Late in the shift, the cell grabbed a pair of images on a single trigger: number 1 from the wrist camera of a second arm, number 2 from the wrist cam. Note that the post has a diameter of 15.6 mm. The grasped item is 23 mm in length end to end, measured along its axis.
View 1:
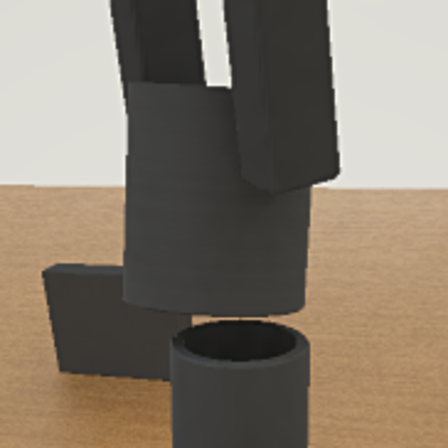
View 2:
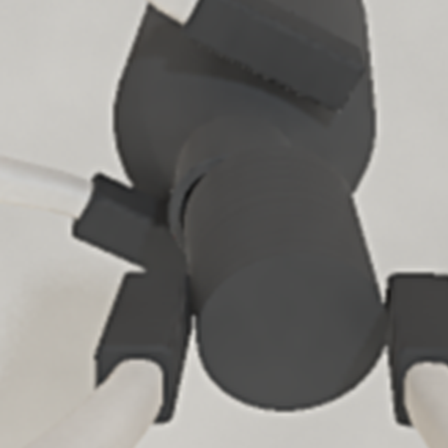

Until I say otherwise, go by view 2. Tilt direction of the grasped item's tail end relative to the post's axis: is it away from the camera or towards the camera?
Away

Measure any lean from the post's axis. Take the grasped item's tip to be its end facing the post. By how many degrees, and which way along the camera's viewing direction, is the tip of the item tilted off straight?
7° toward the camera

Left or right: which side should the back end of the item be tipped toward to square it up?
Left

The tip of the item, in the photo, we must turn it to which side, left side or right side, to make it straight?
right

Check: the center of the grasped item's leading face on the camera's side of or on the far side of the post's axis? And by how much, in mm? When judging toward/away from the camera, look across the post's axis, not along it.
Camera's side, 1.3 mm
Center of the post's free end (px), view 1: (239, 341)
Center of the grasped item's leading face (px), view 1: (213, 303)
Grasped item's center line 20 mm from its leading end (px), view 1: (221, 119)
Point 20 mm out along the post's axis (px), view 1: (239, 160)
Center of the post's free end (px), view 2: (233, 216)
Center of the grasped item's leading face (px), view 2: (270, 220)
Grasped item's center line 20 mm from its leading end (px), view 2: (289, 317)
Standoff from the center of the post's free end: 3.2 mm
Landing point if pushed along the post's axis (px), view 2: (271, 210)
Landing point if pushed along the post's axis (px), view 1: (213, 330)
